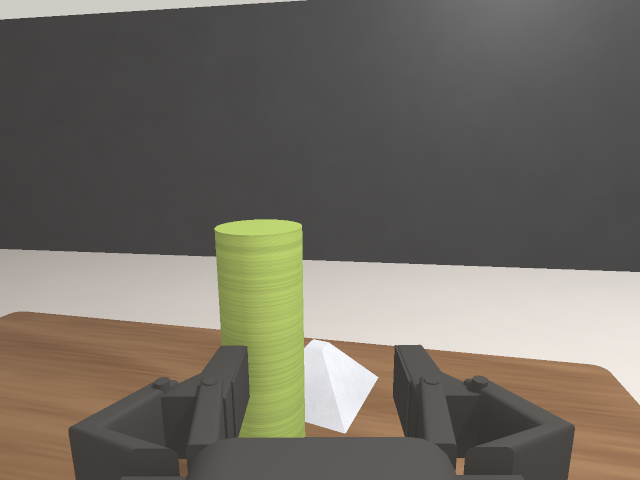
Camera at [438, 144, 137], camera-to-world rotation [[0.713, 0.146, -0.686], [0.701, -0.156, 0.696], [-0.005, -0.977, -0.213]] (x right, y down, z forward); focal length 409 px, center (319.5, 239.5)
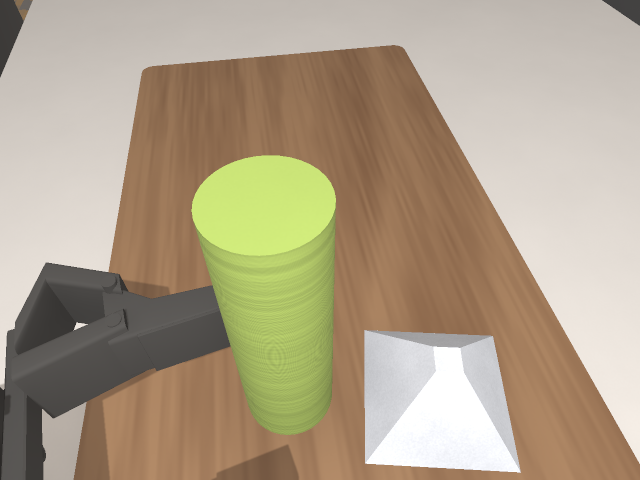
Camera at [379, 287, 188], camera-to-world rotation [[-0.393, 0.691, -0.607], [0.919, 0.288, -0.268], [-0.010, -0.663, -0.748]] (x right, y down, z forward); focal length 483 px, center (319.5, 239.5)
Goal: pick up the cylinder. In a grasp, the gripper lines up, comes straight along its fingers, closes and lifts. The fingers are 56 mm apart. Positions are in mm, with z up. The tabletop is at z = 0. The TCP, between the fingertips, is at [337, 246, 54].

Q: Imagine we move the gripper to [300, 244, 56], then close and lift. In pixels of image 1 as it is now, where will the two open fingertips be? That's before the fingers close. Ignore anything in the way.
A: [196, 338] and [322, 338]

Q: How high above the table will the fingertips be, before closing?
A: 56 mm

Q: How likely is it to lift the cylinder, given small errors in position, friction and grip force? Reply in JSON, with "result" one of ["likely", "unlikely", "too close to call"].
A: {"result": "likely"}

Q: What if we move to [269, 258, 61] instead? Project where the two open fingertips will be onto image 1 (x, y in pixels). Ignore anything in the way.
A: [189, 301] and [297, 300]

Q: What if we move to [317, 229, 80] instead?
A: [176, 305] and [324, 304]

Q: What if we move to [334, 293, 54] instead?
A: [326, 331] and [445, 331]

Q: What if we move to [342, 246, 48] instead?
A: [256, 390] and [403, 390]

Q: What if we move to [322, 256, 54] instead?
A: [248, 349] and [379, 349]

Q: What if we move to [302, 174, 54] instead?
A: [3, 416] and [176, 415]
